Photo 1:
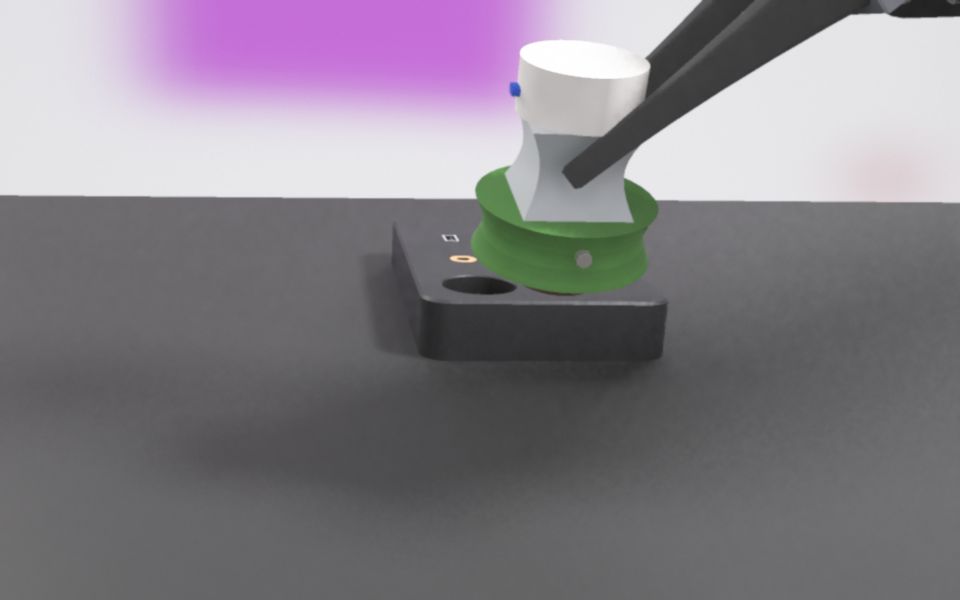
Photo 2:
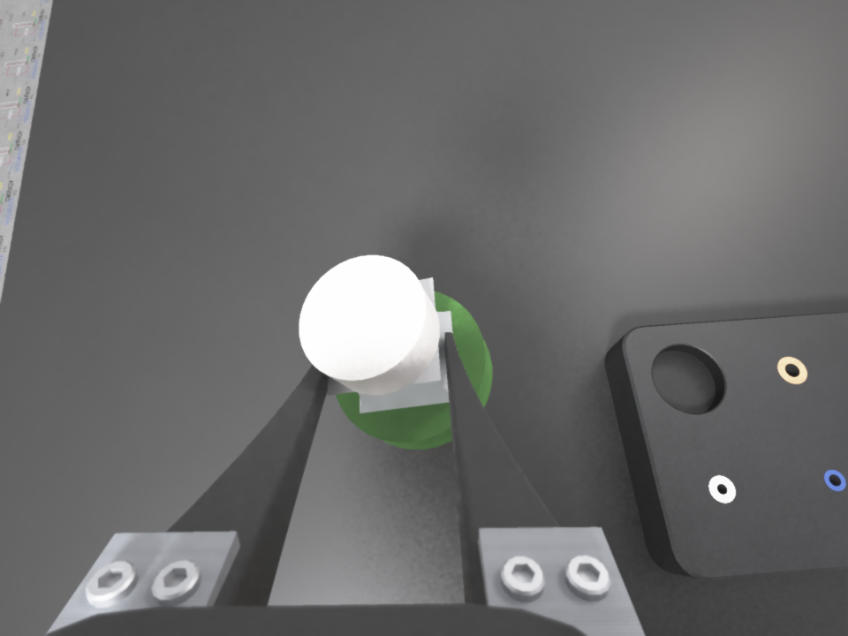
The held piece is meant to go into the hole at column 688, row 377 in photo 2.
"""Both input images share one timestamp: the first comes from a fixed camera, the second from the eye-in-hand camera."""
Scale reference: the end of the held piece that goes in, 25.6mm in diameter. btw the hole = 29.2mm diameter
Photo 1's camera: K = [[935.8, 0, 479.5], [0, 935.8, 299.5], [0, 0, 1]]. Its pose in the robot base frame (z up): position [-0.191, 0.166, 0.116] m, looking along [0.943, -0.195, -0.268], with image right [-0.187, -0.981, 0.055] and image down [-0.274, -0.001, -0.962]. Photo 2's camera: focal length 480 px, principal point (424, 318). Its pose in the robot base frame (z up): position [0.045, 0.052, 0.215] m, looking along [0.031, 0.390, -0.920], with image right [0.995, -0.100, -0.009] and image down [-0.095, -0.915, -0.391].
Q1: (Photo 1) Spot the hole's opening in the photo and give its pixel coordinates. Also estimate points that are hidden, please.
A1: (479, 284)
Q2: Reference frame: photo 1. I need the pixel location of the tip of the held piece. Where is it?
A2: (556, 273)
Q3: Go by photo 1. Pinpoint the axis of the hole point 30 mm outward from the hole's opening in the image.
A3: (483, 209)
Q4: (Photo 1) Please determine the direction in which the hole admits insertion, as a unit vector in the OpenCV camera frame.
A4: [-0.05, 0.96, 0.27]
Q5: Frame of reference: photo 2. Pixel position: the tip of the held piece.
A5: (425, 380)
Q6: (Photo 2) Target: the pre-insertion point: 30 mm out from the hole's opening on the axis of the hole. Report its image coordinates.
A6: (731, 354)
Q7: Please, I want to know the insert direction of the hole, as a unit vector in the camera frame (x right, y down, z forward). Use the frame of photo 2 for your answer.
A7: [0.01, 0.39, 0.92]
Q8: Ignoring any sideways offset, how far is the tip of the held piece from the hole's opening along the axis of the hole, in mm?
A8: 32.0 mm
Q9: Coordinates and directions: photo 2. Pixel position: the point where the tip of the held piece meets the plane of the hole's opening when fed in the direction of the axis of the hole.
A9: (425, 402)
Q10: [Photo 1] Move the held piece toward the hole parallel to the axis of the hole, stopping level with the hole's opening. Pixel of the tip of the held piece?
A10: (547, 383)
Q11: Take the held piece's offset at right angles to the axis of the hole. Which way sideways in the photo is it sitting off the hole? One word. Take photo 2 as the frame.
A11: left
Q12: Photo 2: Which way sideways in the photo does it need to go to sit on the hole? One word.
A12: right
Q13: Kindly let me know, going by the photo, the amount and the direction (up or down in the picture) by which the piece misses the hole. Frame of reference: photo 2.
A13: Down, 9.9 mm
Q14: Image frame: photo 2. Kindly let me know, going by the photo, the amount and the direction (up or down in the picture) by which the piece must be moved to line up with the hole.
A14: Up, 9.9 mm
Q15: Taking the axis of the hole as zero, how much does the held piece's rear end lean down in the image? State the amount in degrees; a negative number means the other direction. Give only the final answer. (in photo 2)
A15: 0
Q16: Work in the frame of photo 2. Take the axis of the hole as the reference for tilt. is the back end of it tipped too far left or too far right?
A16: left
